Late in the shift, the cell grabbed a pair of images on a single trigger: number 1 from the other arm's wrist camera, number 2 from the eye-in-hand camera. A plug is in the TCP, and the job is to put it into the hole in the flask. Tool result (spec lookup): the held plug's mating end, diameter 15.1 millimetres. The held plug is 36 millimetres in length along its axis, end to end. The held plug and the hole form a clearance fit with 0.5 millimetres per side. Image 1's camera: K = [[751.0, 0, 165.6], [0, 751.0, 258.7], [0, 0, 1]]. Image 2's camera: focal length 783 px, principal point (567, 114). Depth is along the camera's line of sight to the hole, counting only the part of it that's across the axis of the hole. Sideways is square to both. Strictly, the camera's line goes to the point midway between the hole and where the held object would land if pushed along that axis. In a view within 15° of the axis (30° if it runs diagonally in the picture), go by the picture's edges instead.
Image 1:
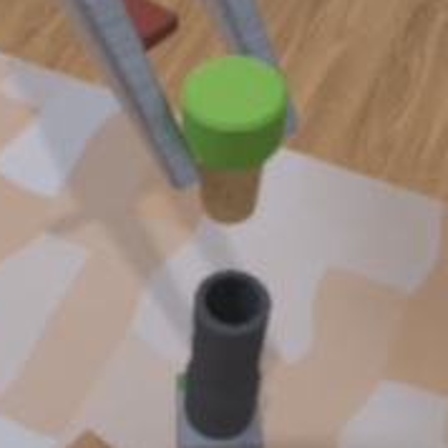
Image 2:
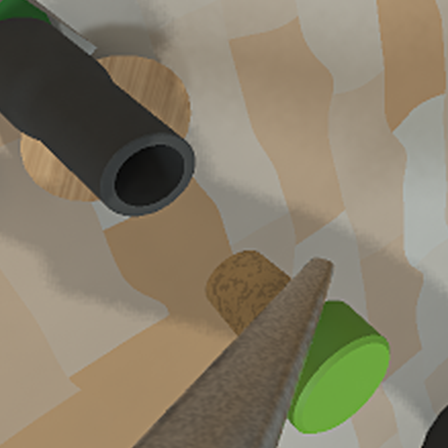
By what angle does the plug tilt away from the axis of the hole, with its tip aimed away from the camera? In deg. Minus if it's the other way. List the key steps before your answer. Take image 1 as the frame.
Tip at (228, 202)
30 mm back along its center line: (233, 111)
If it were straight, that would be at (238, 107)
The difference has a component of 3.7 px closer to the camera
At about 3.42 px/mm, that's 3.7 / 3.42 = 1.1 mm
Its tail end leans asin(1.1 / 30) = 2° that way, so its tip points farther from the camera
Final answer: 2
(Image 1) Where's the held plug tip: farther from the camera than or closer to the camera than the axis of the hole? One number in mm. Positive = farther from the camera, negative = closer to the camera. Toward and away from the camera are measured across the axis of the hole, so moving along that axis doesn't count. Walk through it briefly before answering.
Image 1: tip at (228, 202), hole at (232, 300)
Image 2: tip at (236, 277), hole at (150, 175)
Let g be the gap along the axis, d the offset away from image 1's camera, and s the offset to the right in image 1
s ≈ -3.8 mm
In image 1 it looks 22.8 mm out along the axis: 0.54 g + 0.84 d + 0.01 s = 22.8
In image 2 it looks 25.9 mm out along the axis: 0.65 g - 0.76 d + 0.01 s = 25.9
Solving: g = 40.9 mm, d = 0.9 mm
Final answer: 0.9
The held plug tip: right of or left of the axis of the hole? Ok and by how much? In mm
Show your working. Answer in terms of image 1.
Tip at (228, 202), hole at (232, 300)
Gap along the axis ≈ 40.8 mm
Pushed straight in, it lands at (219, 296)
Its miss has a component of 13.5 px left
Scale that way ≈ 3.59 px/mm
Offset = 13.5 / 3.59 = 3.8 mm
Final answer: Left, 3.8 mm
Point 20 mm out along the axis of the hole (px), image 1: (237, 258)
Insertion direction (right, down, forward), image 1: [0.00, 0.58, 0.81]
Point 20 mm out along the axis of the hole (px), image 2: (197, 217)
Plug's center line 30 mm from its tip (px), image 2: (326, 367)
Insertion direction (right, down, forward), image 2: [-0.77, -0.42, 0.48]
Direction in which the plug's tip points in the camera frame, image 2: [-0.76, -0.46, 0.47]
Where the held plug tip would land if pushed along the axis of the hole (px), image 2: (134, 185)
